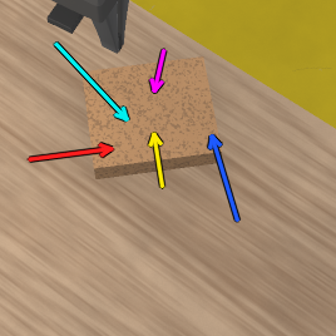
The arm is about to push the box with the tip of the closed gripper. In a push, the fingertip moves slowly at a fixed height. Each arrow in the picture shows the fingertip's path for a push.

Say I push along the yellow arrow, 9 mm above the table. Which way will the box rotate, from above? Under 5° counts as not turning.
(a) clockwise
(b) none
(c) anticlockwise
b
